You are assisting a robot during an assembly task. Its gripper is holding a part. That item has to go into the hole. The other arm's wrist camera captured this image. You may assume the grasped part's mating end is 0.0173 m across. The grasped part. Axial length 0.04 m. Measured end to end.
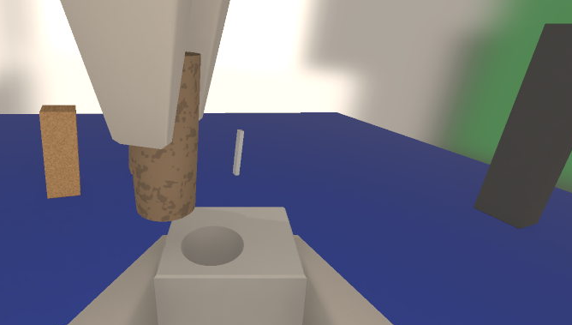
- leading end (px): [166, 205]
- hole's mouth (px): [212, 244]
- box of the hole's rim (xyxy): [180, 226, 243, 265]
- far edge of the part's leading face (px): [167, 191]
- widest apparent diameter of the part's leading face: 59 px
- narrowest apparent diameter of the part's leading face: 30 px
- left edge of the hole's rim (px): [180, 247]
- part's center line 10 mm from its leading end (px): [165, 172]
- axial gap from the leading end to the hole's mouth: 10.5 mm
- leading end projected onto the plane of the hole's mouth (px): [168, 237]
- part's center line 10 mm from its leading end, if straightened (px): [163, 171]
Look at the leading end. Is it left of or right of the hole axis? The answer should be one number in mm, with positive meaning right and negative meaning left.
-12.1
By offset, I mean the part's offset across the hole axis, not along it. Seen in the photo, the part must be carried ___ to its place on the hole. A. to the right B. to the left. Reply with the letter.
A
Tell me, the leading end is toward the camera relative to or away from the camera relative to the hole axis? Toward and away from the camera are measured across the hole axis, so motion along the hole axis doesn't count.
away
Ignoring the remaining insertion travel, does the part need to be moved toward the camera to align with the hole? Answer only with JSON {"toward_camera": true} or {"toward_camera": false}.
{"toward_camera": true}
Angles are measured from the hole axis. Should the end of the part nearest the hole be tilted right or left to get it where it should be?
right
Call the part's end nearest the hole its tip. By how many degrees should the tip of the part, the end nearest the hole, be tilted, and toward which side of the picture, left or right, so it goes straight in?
2° to the right
